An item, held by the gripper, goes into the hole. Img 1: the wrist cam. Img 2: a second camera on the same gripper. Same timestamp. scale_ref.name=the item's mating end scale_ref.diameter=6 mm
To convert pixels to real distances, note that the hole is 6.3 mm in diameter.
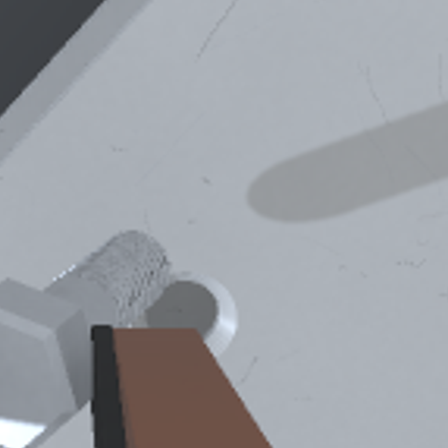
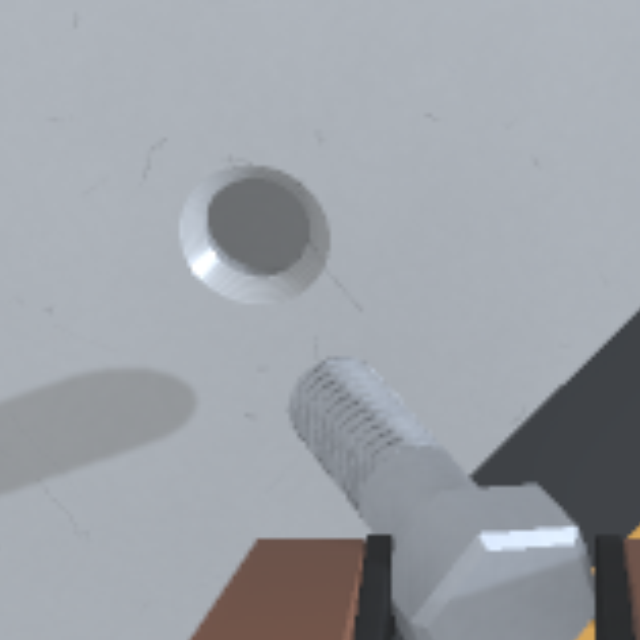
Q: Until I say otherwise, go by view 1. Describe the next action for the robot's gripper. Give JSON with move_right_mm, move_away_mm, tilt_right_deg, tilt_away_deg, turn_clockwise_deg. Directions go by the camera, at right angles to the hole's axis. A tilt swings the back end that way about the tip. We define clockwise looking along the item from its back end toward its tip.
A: {"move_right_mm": 2.7, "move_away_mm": 8.4, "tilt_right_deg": 25, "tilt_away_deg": 9, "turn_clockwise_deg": 0}
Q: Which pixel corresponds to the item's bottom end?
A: (136, 266)
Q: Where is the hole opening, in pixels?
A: (184, 321)
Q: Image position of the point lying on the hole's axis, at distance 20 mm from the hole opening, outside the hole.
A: (215, 436)
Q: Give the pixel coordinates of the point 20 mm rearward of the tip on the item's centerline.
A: (23, 361)
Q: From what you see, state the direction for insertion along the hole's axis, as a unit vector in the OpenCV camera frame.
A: [0.00, -0.42, 0.91]
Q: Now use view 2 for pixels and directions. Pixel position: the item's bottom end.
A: (334, 400)
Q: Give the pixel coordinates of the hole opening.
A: (255, 236)
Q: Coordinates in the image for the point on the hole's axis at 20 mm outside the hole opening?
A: (208, 395)
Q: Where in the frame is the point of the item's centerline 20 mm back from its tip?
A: (481, 578)
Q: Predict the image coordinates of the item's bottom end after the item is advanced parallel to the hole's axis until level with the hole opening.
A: (342, 350)
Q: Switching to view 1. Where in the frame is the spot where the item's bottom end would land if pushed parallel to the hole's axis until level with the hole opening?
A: (130, 236)
